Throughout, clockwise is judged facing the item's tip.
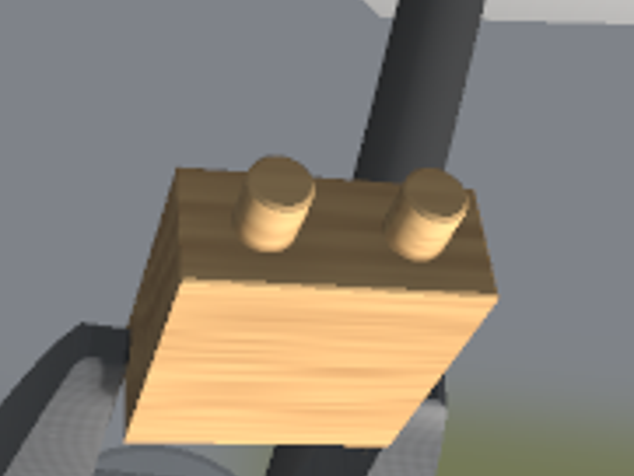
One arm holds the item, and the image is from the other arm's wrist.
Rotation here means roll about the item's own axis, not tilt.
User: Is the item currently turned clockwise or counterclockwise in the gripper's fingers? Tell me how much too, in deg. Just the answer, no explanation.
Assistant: counterclockwise, 6°

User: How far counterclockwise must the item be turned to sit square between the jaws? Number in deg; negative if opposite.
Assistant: -6
